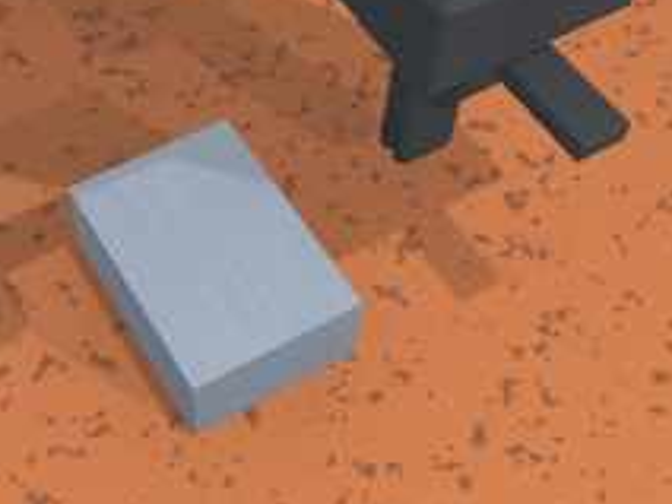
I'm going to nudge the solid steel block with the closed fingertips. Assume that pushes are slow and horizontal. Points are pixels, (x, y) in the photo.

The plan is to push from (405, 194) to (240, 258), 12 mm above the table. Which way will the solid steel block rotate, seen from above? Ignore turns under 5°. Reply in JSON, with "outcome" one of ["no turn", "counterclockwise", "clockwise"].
{"outcome": "no turn"}
